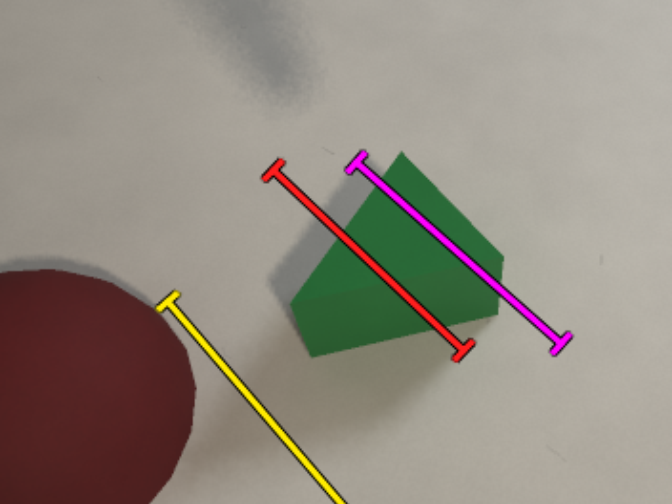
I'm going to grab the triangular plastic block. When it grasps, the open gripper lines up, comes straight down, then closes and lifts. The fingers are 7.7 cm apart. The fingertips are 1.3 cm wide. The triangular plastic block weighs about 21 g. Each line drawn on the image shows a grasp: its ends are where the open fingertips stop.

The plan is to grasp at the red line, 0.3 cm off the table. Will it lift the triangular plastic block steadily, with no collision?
Yes.
